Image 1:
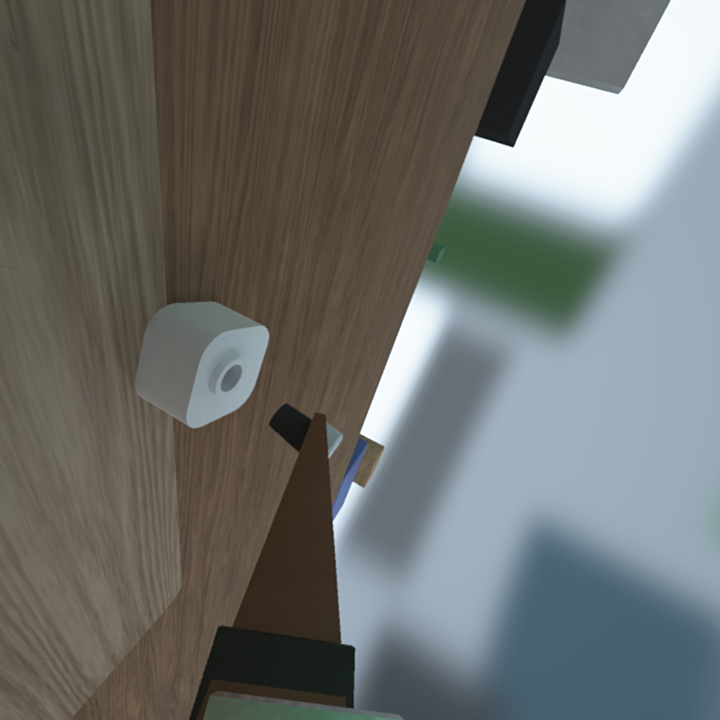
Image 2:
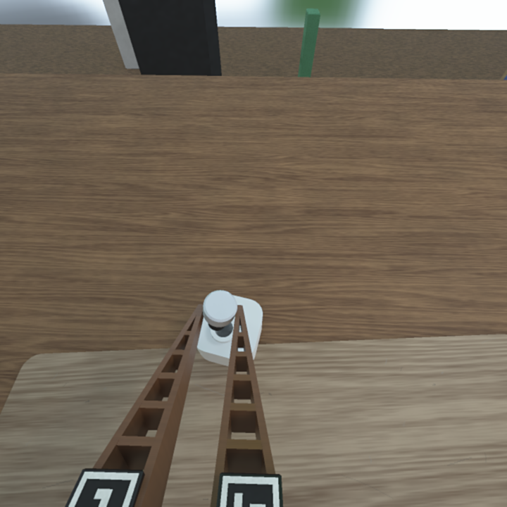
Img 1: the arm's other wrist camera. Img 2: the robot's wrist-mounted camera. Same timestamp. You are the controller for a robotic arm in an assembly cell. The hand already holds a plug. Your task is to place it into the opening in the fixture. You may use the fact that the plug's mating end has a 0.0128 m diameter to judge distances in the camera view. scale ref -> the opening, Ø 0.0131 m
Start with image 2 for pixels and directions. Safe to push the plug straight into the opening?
Not yet. Swing the plug's tail end 10 degrees left and 4 degrees away from the camera, pivoting on its tip. Shift the plug 3 mm right and 5 mm away from the camera. Then guide it straight in.
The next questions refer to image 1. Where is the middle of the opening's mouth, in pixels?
[231, 378]
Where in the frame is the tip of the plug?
[278, 414]
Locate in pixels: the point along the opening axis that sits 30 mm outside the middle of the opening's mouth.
[290, 410]
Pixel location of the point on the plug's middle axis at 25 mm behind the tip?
[328, 453]
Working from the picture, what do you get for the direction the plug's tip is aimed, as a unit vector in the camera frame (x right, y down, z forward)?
[-0.80, -0.58, 0.14]
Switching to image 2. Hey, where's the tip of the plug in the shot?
[217, 321]
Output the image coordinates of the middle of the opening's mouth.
[223, 328]
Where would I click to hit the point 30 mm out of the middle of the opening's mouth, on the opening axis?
[219, 311]
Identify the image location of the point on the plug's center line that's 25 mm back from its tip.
[220, 305]
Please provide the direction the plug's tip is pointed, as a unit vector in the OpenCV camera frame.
[-0.19, 0.56, 0.81]
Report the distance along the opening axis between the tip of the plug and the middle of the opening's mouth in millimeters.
28 mm
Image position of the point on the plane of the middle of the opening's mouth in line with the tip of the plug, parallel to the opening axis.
[221, 336]
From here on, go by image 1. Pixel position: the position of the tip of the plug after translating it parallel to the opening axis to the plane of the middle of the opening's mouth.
[221, 382]
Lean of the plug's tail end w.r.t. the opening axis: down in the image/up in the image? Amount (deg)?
down, 8 degrees
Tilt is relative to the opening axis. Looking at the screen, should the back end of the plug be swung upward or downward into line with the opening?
upward
